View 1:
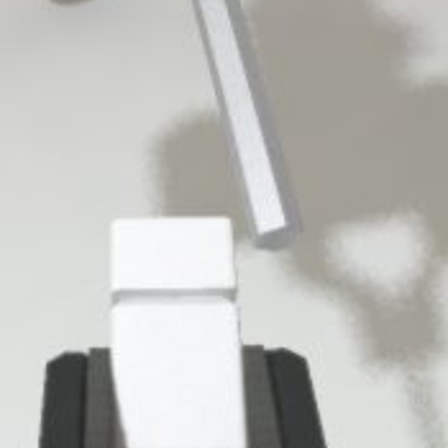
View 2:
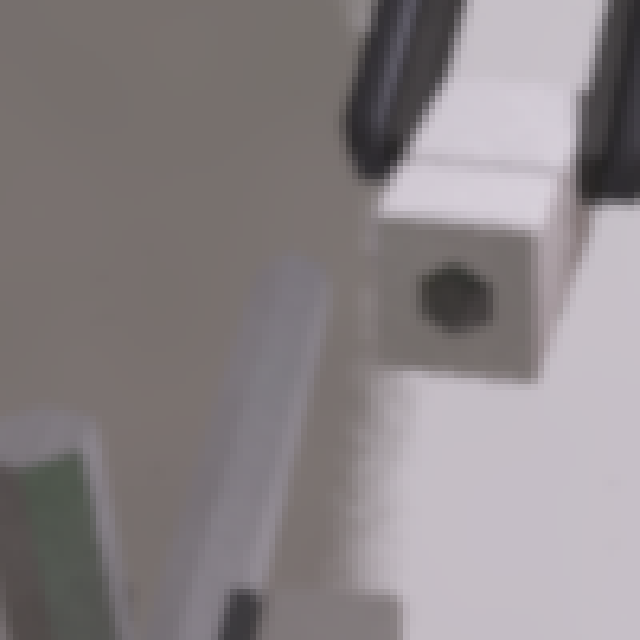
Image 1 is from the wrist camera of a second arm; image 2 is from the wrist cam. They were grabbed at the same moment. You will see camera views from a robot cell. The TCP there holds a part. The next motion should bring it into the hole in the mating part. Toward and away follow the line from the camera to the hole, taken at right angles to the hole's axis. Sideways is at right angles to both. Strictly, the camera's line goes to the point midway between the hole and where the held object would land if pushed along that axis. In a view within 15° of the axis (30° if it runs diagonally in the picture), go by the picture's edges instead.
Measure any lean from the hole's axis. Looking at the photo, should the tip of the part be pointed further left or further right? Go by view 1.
It should be pointed further left.
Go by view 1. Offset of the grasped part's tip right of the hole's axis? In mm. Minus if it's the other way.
10.8
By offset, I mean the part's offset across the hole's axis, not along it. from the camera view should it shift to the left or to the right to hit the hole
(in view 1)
to the left
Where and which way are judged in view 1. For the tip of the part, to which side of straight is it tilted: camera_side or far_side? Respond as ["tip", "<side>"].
["tip", "far_side"]
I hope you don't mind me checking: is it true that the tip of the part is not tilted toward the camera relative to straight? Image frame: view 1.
Yes
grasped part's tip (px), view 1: (279, 241)
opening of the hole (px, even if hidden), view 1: (170, 248)
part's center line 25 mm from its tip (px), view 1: (226, 40)
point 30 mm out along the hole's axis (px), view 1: (160, 19)
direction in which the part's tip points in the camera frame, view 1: [0.14, 0.84, -0.53]
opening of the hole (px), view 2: (455, 299)
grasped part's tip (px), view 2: (294, 286)
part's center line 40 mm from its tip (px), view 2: (210, 594)
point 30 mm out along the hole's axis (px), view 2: (346, 547)
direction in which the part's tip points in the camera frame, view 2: [0.02, -0.31, 0.95]
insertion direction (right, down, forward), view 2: [0.17, -0.36, 0.92]
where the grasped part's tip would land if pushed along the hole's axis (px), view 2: (296, 282)
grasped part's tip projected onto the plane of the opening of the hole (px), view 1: (280, 245)
